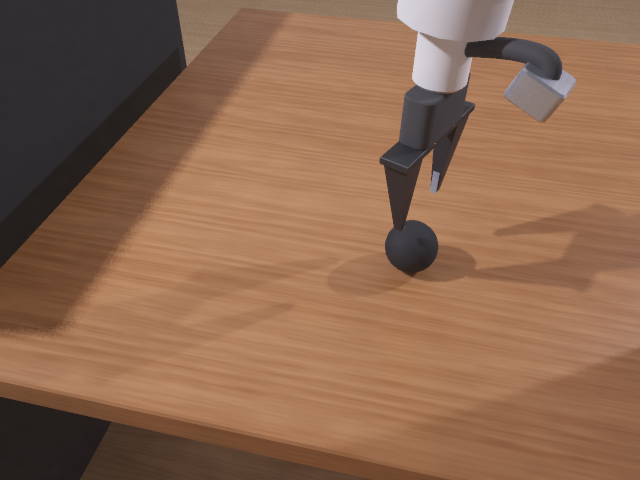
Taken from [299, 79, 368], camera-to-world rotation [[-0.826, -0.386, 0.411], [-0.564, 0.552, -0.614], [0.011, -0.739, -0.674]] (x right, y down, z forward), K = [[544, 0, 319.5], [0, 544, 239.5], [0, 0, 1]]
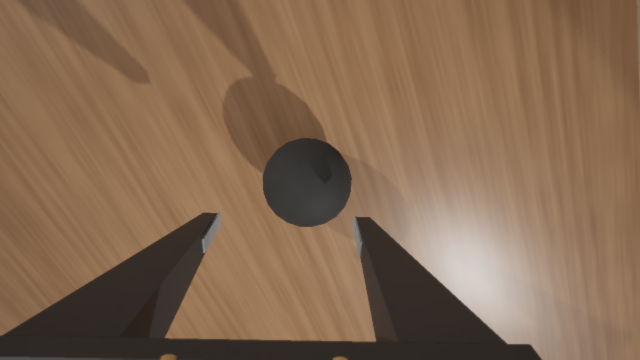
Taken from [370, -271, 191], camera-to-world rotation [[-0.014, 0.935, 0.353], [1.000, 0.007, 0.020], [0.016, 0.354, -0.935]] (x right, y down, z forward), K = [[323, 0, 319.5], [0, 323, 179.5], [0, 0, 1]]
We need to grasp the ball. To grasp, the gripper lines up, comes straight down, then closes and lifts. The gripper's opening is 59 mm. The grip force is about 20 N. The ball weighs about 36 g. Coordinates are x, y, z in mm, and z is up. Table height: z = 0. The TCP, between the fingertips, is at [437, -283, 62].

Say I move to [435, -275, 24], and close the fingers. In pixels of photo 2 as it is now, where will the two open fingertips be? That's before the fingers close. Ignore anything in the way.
[252, 181] and [359, 184]

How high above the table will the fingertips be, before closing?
24 mm

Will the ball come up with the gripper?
Yes
